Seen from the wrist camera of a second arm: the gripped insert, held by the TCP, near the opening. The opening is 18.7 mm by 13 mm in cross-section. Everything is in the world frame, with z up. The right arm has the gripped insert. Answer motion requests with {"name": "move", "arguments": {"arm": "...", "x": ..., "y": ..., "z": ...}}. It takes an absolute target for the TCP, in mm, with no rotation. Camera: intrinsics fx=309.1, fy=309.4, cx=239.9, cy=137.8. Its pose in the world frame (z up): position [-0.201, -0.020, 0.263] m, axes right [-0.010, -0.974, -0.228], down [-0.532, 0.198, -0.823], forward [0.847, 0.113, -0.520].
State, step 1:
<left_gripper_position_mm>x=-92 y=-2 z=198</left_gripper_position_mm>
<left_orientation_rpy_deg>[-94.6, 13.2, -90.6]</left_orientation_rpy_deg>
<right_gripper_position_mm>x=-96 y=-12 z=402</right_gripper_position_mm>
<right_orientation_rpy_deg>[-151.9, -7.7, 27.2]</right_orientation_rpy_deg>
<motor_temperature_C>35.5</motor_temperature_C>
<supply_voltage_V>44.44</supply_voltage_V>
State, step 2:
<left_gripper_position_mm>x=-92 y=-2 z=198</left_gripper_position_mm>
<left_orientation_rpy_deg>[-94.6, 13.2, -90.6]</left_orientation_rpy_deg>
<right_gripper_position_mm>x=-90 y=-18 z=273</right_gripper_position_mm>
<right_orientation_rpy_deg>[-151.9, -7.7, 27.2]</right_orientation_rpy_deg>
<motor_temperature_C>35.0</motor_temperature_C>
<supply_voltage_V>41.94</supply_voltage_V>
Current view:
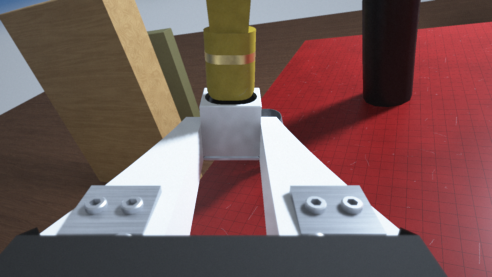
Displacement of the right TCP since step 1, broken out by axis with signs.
x=6 y=-6 z=-129
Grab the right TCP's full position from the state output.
x=-90 y=-18 z=273
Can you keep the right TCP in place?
{"name": "move", "arguments": {"arm": "right", "x": -90, "y": -18, "z": 273}}
